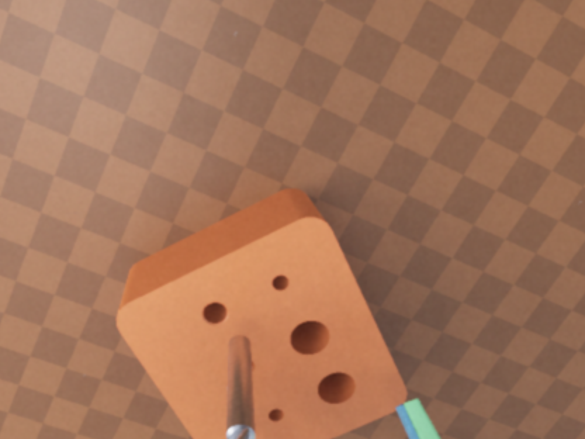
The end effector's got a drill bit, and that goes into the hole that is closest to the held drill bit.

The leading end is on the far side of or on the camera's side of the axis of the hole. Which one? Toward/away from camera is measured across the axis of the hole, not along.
Far side
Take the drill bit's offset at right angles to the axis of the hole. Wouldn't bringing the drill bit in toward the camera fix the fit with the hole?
Yes
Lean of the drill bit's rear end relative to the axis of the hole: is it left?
Yes
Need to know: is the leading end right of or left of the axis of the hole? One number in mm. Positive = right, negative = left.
7
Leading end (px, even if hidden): (239, 343)
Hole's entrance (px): (215, 313)
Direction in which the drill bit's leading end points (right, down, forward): [0.03, -0.32, 0.95]
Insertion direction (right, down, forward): [-0.05, -0.32, 0.95]
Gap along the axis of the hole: 15 mm
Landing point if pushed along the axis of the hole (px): (235, 317)
